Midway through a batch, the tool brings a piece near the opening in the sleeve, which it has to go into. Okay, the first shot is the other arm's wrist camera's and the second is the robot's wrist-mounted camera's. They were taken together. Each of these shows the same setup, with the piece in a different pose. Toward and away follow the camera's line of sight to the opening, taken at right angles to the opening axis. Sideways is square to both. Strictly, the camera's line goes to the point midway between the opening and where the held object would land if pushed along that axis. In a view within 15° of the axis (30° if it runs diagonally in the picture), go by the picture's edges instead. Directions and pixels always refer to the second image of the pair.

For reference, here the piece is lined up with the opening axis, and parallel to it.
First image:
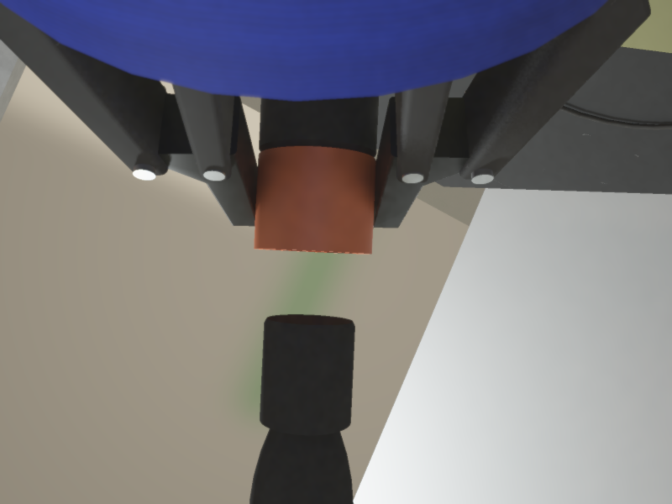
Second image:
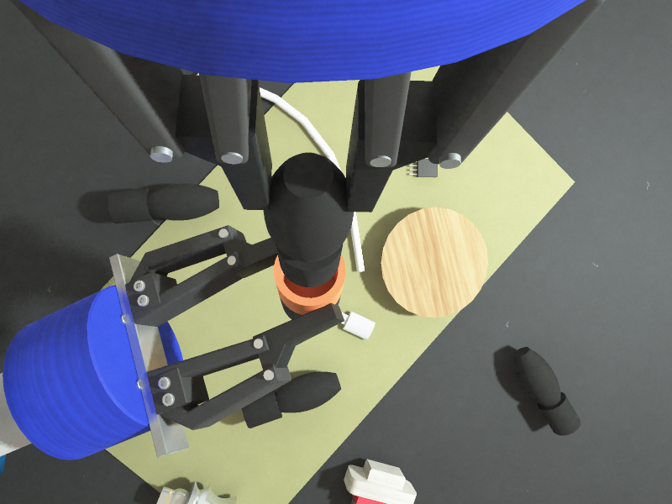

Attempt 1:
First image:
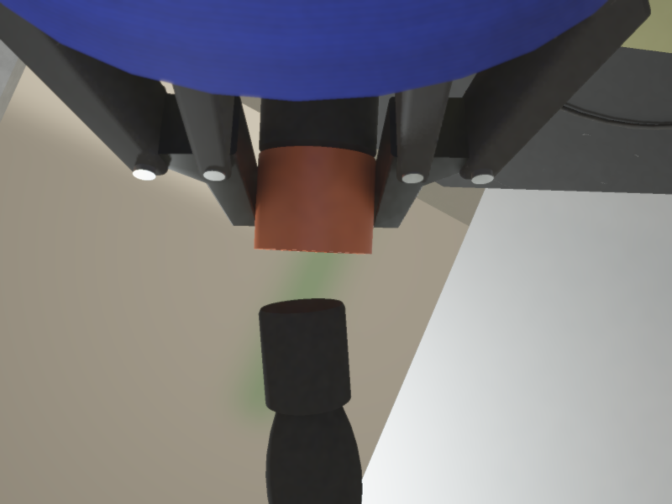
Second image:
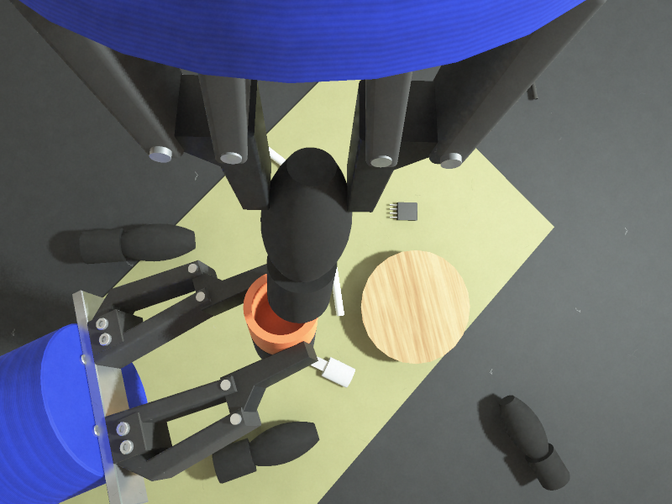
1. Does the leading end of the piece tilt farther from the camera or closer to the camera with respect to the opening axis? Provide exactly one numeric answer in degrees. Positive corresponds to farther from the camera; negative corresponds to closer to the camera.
-8

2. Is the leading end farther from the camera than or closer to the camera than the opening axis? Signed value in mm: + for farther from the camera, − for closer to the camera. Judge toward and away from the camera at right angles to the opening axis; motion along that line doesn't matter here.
-0.6

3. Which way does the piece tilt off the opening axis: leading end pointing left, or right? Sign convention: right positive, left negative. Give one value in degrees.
-3

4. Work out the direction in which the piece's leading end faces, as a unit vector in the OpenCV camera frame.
[-0.09, 0.51, 0.86]

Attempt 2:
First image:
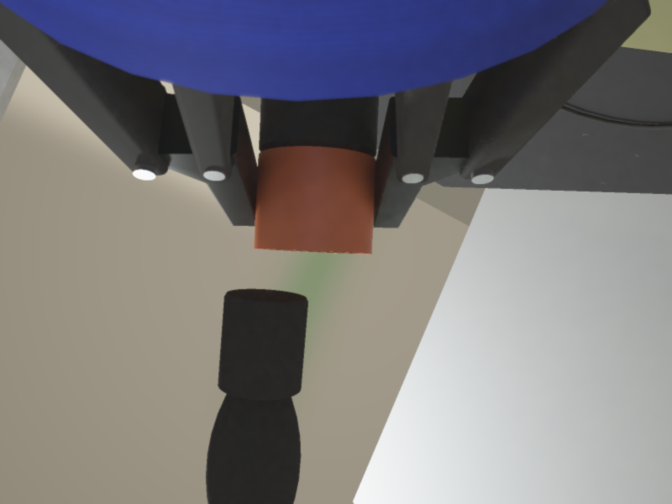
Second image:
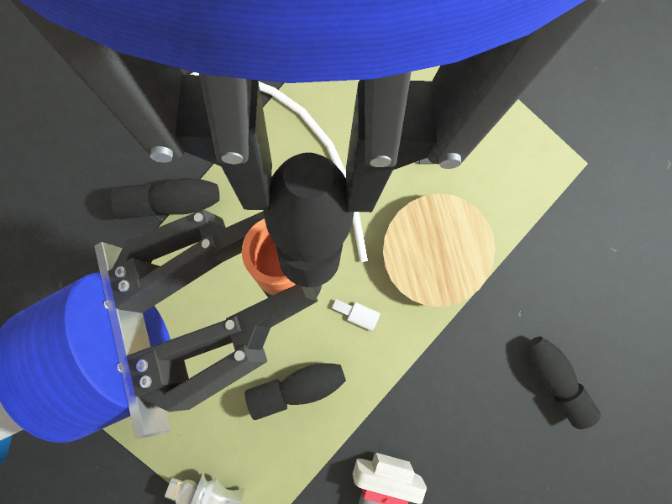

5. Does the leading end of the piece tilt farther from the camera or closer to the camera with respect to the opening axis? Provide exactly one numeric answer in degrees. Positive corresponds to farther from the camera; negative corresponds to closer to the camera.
2

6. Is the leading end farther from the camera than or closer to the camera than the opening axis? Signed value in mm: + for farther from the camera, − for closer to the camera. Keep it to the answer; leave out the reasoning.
-13.8

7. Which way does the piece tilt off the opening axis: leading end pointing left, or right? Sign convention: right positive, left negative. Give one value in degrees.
-4

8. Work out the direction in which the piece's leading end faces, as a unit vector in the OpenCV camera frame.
[-0.02, 0.29, 0.96]

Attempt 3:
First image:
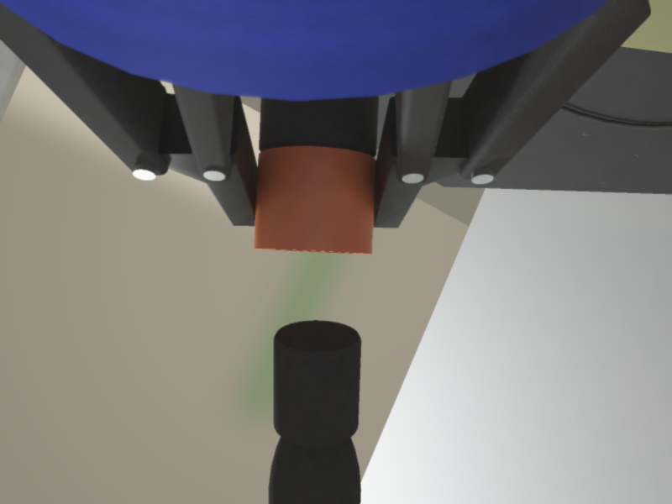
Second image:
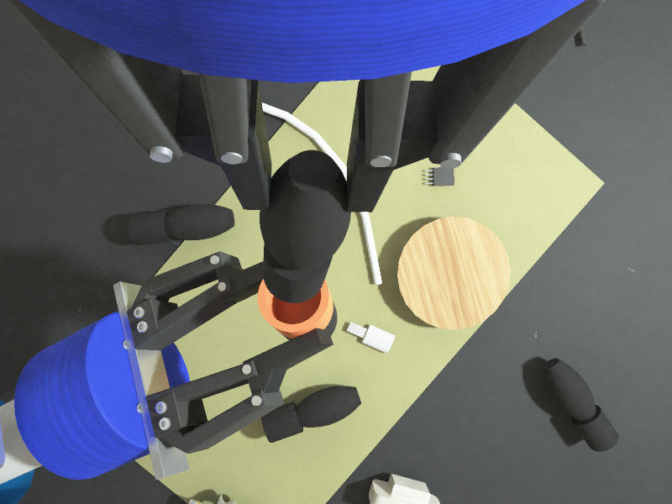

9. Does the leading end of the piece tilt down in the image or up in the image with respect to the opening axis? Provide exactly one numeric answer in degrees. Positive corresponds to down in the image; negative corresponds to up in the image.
6

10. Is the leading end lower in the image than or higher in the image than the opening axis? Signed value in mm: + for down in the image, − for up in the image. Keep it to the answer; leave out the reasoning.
-3.8

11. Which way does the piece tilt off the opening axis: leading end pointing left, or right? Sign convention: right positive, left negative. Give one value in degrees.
-12

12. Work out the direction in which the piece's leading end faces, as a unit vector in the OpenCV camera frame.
[-0.12, 0.39, 0.91]

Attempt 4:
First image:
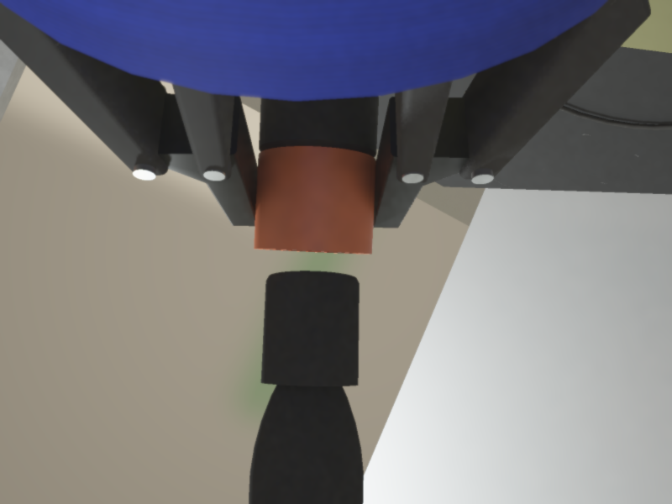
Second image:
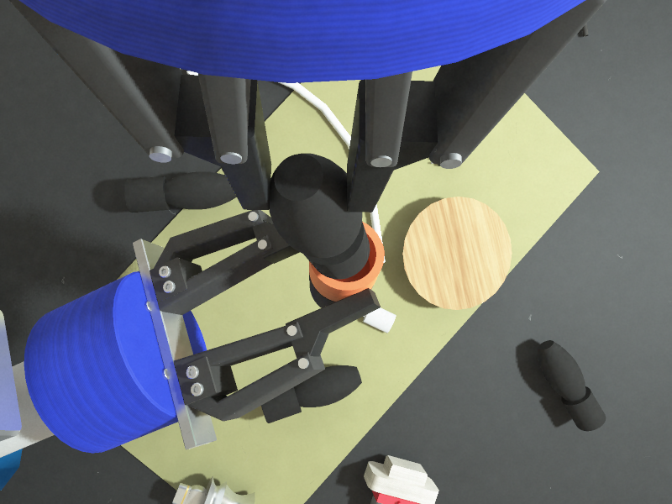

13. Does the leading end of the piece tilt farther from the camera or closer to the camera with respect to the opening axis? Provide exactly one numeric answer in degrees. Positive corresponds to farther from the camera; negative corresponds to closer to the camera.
5

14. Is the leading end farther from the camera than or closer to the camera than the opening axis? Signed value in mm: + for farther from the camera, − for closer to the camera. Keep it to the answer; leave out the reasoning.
-1.4

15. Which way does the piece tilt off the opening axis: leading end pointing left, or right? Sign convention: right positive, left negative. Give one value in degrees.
10

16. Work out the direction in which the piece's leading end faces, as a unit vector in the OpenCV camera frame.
[0.17, 0.24, 0.96]

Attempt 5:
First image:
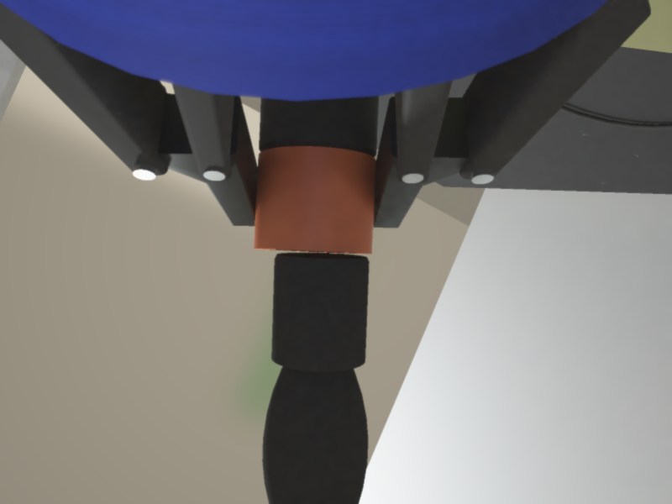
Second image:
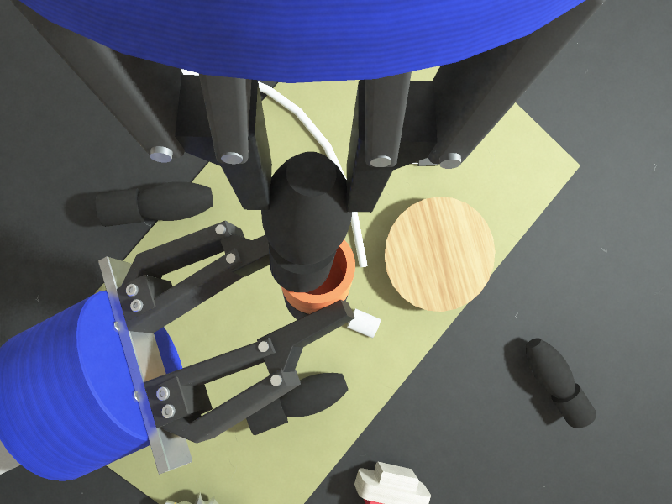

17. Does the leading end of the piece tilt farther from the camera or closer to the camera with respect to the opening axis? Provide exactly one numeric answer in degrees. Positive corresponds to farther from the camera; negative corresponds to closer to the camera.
-2

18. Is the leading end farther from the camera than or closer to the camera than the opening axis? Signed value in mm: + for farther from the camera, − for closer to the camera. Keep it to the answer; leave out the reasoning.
0.3

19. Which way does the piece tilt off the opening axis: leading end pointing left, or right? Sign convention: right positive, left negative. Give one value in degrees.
-3

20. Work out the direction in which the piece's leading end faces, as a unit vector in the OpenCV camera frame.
[-0.08, 0.33, 0.94]
